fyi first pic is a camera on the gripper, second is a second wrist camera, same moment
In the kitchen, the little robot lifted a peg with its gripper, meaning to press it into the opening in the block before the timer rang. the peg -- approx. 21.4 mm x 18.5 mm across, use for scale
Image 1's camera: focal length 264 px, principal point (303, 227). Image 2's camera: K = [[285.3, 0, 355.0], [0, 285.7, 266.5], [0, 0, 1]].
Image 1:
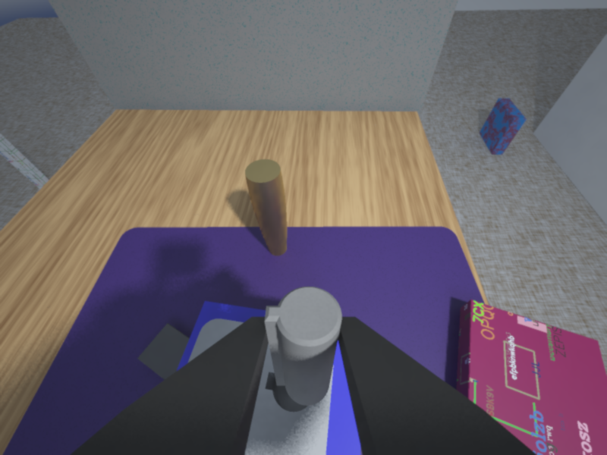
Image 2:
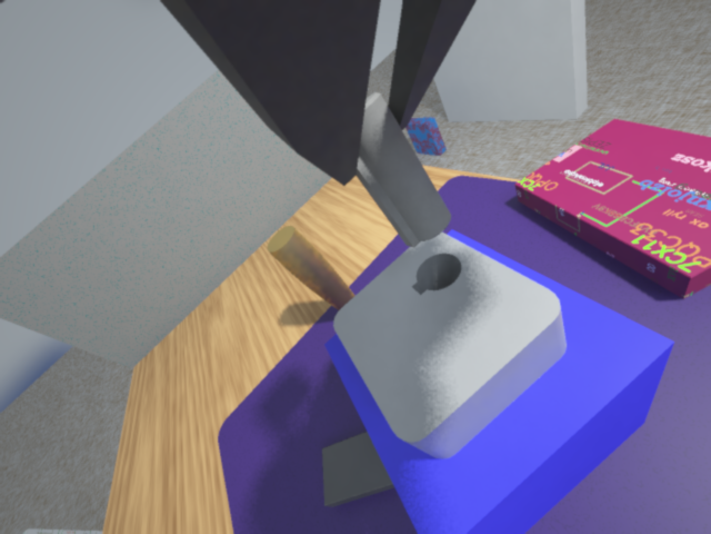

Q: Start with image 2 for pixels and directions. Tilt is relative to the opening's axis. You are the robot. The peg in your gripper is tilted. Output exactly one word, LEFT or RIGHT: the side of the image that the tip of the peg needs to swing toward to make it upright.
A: LEFT

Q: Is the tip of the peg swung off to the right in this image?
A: Yes.

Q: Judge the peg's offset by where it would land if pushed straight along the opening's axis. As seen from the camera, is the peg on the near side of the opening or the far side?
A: far

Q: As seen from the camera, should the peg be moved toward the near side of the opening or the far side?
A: near

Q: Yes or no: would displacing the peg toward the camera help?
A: Yes

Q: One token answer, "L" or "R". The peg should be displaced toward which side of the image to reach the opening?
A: L

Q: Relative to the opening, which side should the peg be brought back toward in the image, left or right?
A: Left

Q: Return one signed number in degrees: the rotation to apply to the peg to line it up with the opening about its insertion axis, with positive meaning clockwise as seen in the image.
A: 10

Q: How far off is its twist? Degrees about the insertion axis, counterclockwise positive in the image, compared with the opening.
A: +10

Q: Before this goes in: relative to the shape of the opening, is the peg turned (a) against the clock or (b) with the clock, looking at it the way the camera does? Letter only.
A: a

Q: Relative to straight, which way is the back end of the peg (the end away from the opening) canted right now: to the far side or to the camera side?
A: Far side
